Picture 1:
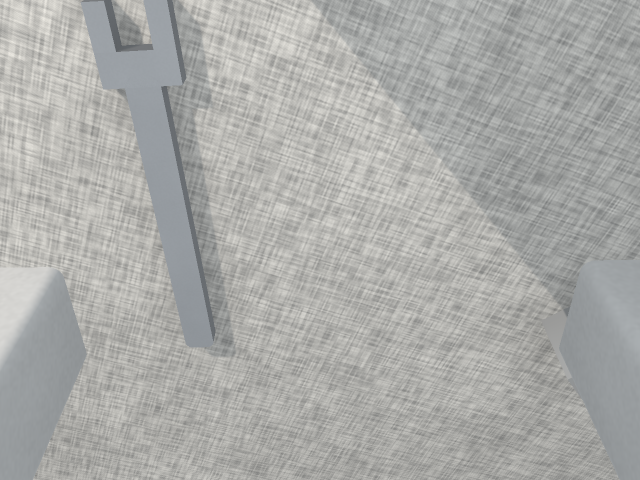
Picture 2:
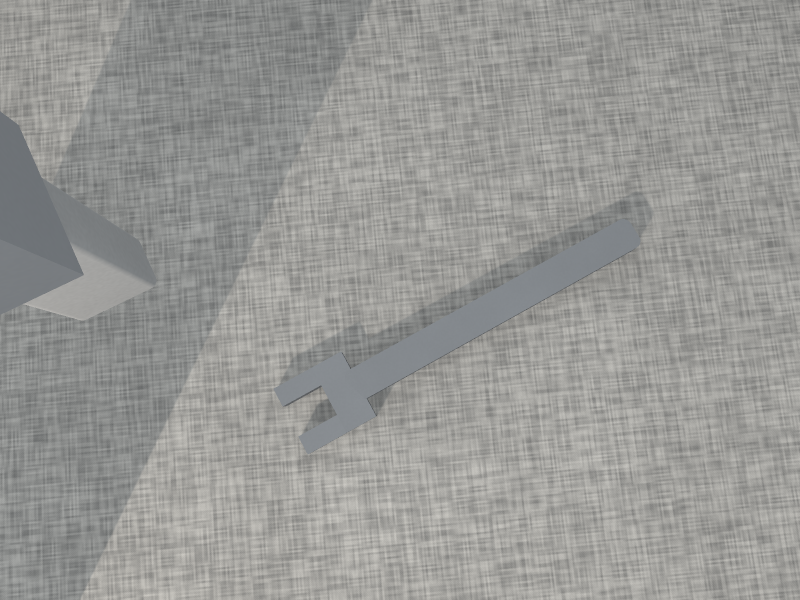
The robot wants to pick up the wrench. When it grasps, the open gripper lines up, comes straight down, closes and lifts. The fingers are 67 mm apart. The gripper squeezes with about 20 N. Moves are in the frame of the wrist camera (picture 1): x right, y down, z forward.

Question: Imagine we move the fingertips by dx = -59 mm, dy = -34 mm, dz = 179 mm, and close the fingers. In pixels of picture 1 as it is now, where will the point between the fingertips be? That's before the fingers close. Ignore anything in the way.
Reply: [182, 182]

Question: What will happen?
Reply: It's held firmly, and lifts cleanly.

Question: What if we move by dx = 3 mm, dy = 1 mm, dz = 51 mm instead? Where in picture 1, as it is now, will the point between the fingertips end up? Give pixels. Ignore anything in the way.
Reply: [334, 290]

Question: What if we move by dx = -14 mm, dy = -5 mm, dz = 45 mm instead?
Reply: [253, 263]
